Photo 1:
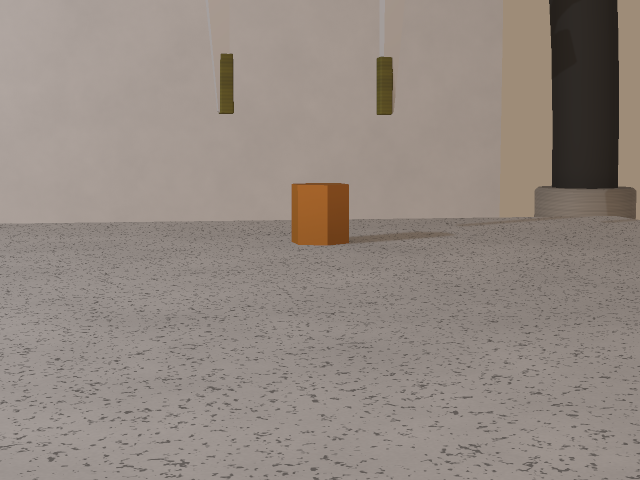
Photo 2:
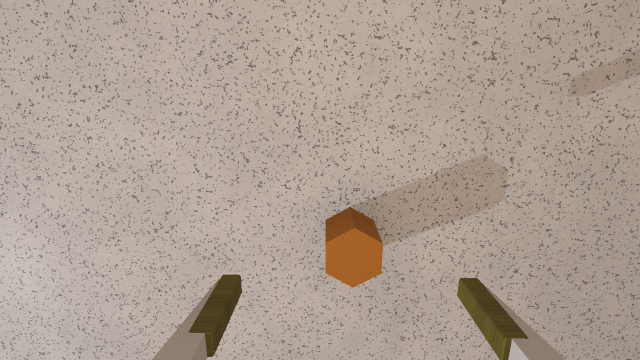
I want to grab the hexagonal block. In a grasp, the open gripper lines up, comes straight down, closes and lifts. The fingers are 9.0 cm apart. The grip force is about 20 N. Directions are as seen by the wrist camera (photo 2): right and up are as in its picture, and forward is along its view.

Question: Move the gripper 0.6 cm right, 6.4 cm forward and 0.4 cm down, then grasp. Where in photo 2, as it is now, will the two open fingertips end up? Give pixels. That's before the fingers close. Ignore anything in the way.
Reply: (277, 256) and (423, 258)

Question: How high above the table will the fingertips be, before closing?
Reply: 1.6 cm

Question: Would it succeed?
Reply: Yes

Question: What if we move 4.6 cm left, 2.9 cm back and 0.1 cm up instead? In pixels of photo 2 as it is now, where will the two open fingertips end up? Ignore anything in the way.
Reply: (79, 308) and (352, 313)

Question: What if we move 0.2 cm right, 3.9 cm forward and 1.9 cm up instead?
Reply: (263, 224) and (430, 226)

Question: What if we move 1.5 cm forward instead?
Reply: (249, 274) and (443, 276)

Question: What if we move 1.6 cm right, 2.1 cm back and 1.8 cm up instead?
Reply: (272, 253) and (528, 256)
